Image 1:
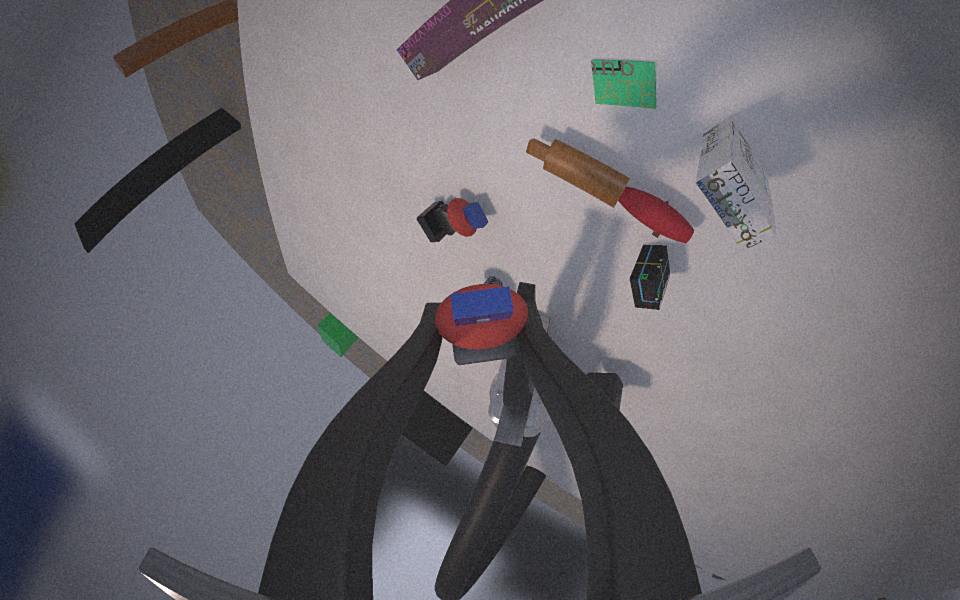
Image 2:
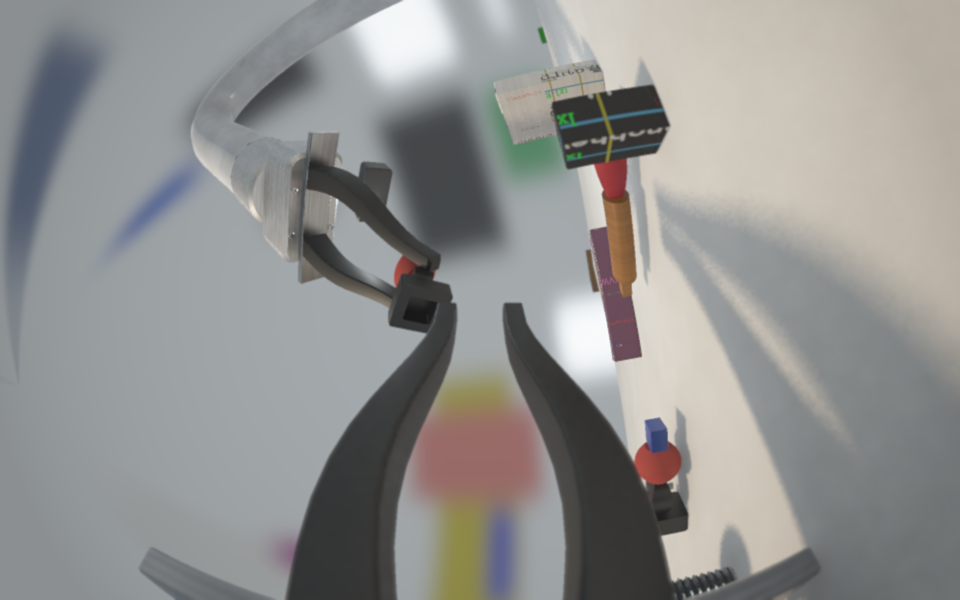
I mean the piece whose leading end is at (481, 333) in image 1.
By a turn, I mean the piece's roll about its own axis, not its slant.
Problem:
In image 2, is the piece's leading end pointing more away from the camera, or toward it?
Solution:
toward

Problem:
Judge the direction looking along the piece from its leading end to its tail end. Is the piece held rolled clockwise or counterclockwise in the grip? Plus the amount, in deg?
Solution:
clockwise, 8°

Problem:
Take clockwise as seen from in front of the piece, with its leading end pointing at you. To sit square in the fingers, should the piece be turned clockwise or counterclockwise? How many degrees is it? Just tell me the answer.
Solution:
counterclockwise, 8°

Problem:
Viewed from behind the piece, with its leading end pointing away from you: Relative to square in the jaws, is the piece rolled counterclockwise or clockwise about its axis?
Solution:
counterclockwise

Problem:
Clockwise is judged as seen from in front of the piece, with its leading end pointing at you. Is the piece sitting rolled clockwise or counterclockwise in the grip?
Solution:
clockwise
